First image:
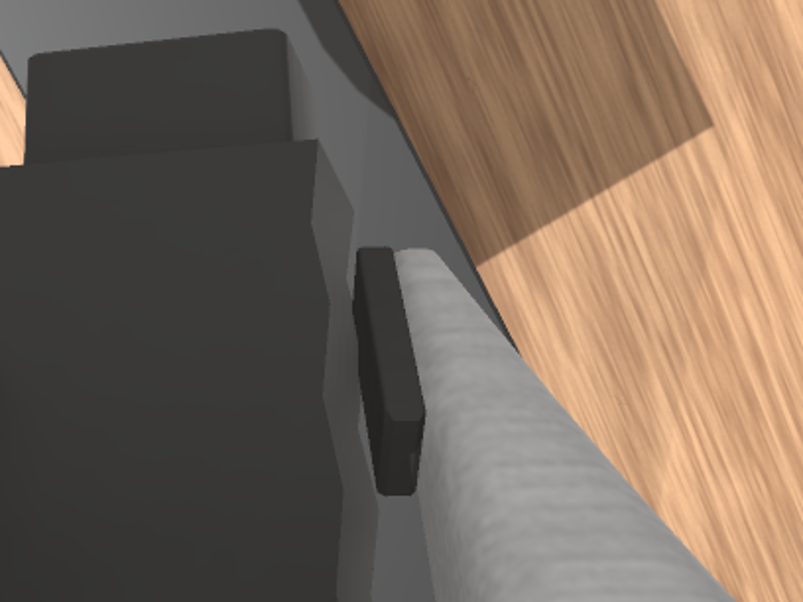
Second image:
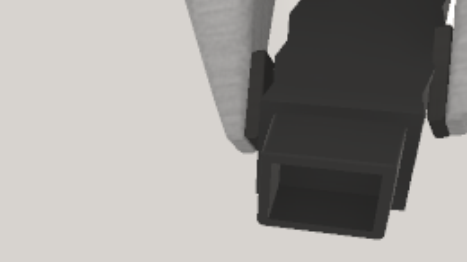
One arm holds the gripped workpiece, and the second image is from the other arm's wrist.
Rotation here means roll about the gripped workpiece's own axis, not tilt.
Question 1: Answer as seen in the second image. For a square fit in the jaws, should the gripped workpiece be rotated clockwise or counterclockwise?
Counterclockwise
